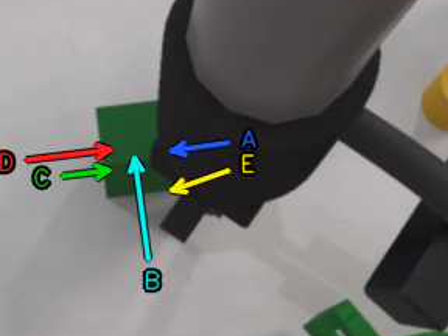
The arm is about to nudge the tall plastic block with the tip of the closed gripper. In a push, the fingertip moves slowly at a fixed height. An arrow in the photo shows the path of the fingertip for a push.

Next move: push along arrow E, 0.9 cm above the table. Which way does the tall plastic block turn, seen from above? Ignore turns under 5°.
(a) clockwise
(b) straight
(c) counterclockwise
a
